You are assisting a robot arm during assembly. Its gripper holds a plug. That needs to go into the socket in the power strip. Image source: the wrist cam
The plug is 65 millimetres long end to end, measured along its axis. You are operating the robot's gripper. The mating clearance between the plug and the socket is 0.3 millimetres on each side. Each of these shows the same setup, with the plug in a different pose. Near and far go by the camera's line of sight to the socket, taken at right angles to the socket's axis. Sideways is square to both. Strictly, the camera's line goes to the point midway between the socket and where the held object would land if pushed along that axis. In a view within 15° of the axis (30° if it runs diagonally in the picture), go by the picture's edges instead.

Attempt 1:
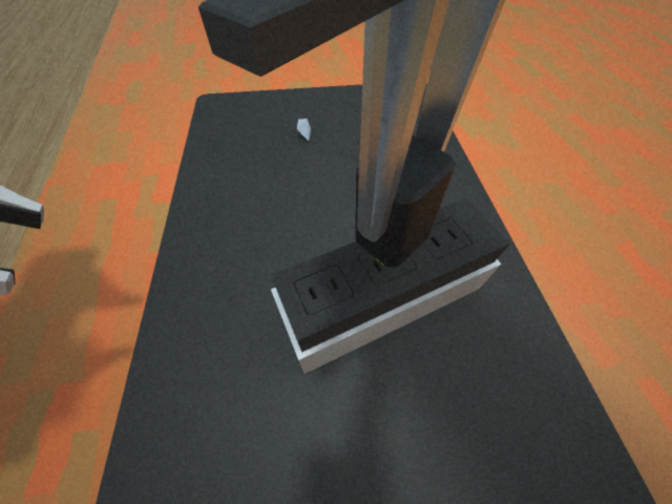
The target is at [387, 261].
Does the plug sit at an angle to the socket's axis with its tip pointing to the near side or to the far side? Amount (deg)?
Far side, 2 deg

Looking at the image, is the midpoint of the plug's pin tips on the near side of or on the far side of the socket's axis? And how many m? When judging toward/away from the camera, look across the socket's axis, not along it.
Far side, 0.0002 m

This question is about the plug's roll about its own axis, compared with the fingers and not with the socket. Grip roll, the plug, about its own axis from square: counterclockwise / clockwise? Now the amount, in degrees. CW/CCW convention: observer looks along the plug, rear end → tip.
Clockwise, 7 deg

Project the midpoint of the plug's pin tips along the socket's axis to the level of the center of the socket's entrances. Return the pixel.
[386, 261]

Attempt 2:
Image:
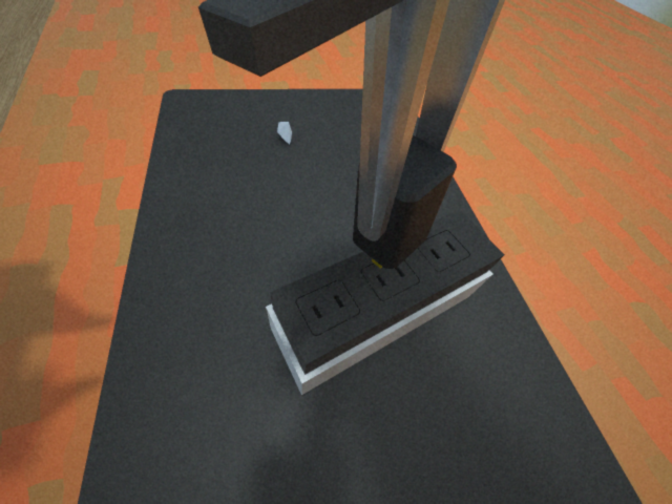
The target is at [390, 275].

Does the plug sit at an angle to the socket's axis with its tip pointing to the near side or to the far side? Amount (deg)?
Far side, 3 deg

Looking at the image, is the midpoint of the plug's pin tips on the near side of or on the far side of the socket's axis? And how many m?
Far side, 0.0047 m

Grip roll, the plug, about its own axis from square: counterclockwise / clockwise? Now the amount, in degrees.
Clockwise, 7 deg

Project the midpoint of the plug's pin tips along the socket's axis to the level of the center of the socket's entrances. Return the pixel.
[381, 264]

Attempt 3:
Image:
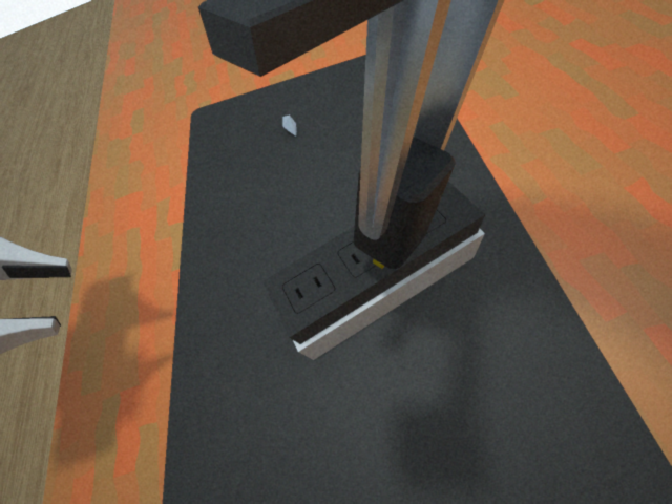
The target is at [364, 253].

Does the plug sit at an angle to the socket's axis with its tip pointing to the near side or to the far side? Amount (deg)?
Near side, 5 deg

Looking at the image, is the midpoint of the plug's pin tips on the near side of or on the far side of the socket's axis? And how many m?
Near side, 0.0116 m

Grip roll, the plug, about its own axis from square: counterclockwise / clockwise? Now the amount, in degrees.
0 deg

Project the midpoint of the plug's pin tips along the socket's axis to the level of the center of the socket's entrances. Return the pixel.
[385, 267]

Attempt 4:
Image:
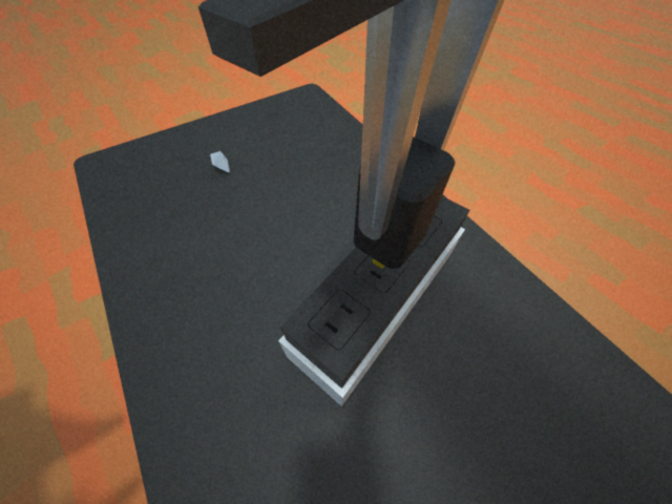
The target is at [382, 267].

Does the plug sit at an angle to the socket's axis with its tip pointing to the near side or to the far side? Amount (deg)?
0 deg

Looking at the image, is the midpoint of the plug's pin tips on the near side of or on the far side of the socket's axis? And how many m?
0.0000 m

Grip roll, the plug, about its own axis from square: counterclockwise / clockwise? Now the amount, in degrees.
0 deg

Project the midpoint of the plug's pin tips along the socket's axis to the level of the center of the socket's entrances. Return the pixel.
[382, 267]

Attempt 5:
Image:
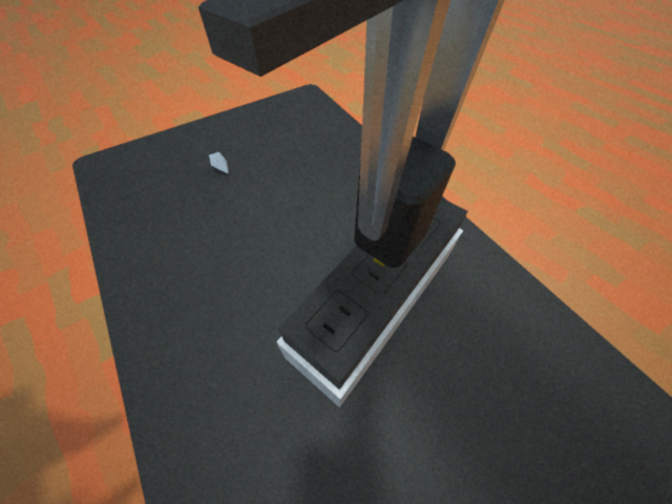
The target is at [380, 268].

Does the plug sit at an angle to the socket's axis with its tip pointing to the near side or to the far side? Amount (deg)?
Far side, 2 deg

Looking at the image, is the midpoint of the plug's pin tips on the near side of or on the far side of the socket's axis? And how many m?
Far side, 0.0025 m

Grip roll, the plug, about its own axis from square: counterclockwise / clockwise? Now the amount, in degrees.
0 deg

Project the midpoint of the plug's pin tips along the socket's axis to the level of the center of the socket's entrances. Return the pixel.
[382, 265]

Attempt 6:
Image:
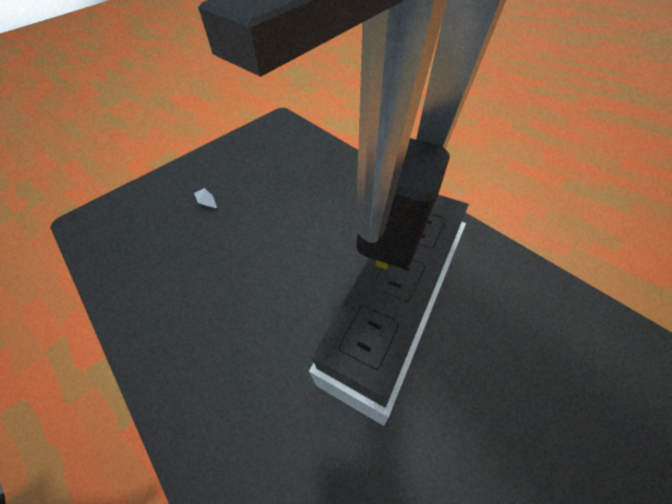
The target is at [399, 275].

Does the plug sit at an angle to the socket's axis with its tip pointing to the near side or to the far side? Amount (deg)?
Far side, 1 deg

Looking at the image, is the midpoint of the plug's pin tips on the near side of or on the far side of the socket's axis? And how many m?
Far side, 0.0026 m

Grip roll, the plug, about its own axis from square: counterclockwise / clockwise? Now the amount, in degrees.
Counterclockwise, 17 deg

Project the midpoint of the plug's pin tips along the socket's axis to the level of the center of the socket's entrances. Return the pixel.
[383, 269]

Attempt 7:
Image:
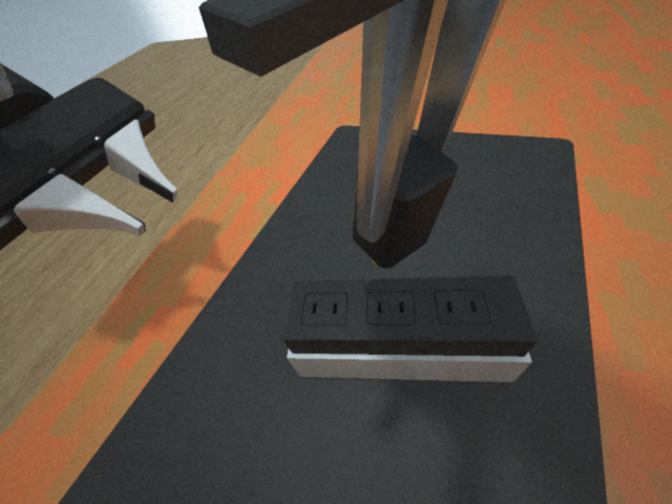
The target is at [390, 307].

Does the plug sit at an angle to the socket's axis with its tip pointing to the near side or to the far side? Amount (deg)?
Far side, 6 deg

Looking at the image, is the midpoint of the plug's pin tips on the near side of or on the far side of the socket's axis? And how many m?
Far side, 0.0145 m

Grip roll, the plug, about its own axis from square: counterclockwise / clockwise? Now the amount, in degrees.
Clockwise, 14 deg

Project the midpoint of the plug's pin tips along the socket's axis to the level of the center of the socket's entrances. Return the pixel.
[386, 286]

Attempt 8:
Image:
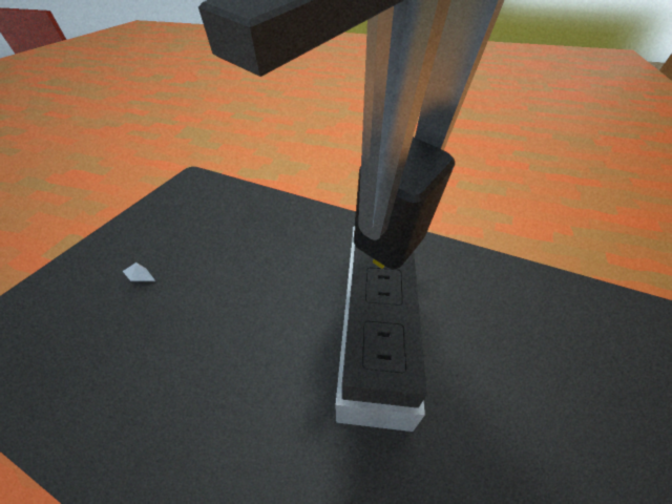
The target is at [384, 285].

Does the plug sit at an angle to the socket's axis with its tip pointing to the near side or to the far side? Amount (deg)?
Far side, 9 deg

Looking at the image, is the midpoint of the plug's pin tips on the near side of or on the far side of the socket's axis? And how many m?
Near side, 0.0023 m

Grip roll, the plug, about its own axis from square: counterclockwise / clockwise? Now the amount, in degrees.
0 deg

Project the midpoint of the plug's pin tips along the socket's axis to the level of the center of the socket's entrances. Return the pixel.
[379, 287]
